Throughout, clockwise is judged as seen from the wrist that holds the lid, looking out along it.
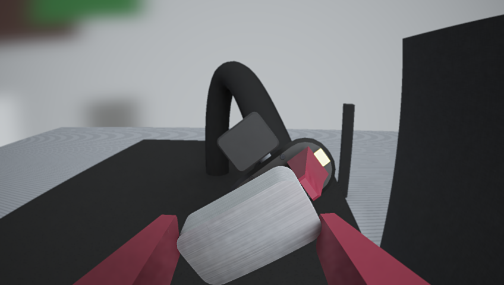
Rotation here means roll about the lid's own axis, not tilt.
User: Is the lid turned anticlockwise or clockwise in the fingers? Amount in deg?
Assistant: 31° anticlockwise

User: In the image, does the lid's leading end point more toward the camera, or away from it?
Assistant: away
